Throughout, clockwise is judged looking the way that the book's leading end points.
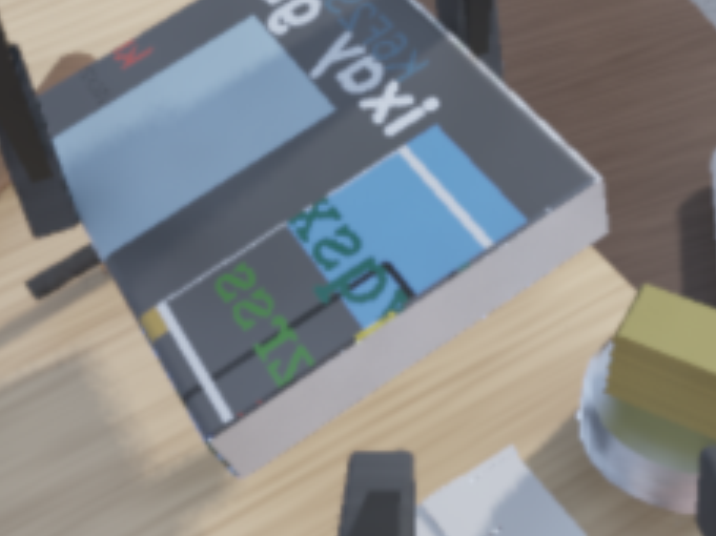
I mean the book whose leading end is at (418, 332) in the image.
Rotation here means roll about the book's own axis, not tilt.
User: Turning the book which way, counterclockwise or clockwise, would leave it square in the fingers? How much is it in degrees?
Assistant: counterclockwise, 14°
